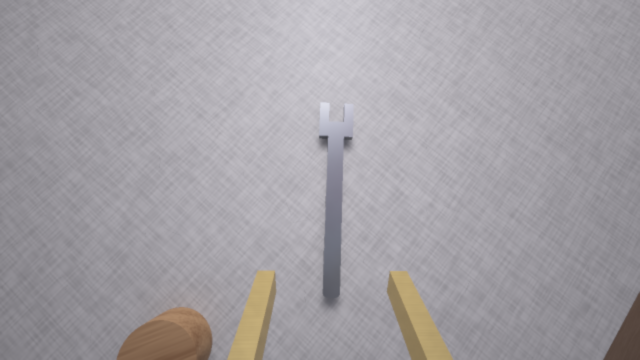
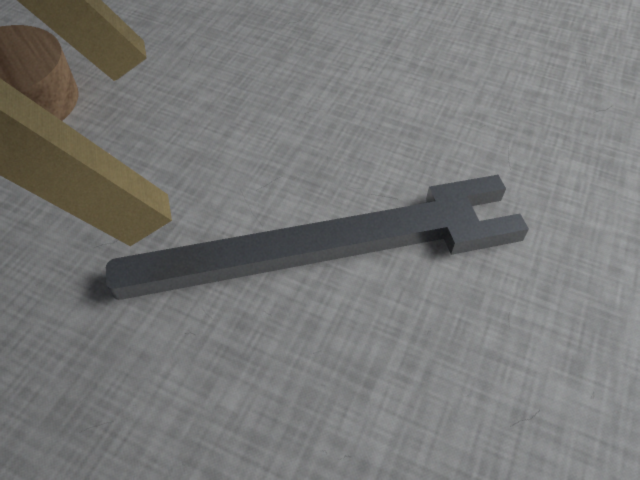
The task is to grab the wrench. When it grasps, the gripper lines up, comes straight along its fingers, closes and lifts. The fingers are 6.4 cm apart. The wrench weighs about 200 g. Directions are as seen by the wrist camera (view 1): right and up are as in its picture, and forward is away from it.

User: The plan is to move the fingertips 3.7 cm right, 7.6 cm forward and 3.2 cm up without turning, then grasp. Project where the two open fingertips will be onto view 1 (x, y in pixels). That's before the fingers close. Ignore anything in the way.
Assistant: [333, 207] and [404, 207]

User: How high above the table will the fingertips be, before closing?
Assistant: 0.6 cm

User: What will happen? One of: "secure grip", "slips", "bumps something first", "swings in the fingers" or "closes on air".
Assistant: bumps something first
